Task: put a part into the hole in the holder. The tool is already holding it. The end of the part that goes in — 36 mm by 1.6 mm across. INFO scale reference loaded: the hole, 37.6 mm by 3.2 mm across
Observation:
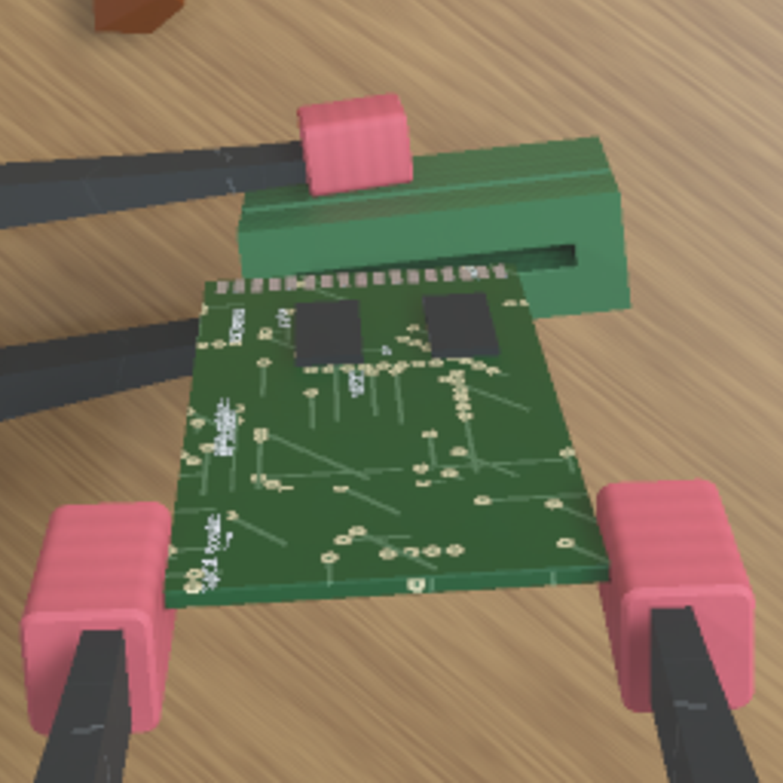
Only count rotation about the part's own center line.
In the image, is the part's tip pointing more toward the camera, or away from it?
away
